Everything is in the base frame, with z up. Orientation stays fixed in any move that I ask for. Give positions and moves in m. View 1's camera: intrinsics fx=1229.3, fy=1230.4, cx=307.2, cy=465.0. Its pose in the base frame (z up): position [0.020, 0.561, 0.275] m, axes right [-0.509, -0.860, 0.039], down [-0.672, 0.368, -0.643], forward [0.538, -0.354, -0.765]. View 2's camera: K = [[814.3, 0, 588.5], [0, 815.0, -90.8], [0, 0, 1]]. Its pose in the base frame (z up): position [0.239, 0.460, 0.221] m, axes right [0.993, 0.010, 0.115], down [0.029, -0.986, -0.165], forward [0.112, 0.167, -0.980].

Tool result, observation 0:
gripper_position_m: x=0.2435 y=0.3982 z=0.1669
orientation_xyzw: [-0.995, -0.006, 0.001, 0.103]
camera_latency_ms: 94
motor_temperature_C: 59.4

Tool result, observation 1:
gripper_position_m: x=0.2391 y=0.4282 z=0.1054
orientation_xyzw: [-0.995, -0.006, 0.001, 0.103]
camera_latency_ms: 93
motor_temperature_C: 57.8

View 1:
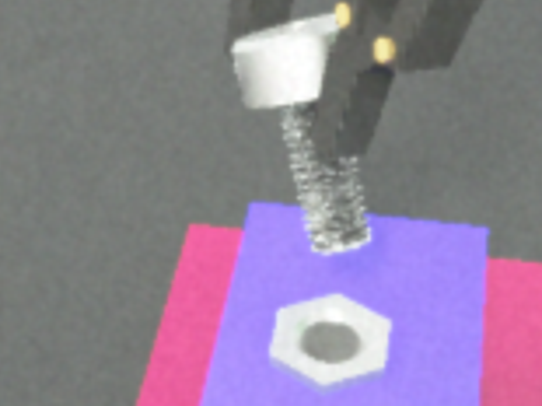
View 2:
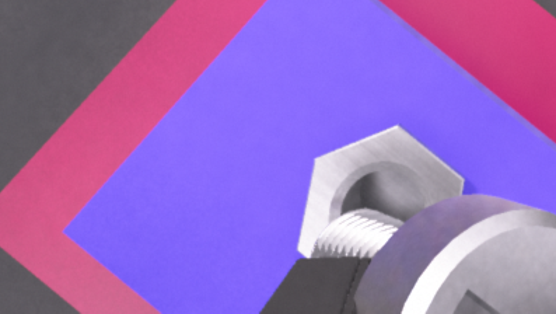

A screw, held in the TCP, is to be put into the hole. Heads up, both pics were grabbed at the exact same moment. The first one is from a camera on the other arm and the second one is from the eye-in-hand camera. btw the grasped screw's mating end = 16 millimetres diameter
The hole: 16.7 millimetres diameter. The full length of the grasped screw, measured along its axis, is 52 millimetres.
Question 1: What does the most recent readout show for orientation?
[-0.995, -0.006, 0.001, 0.103]
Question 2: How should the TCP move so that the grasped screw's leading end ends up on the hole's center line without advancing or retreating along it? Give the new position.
x=0.2392 y=0.4291 z=0.1054
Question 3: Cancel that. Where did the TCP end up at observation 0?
x=0.2435 y=0.3982 z=0.1669
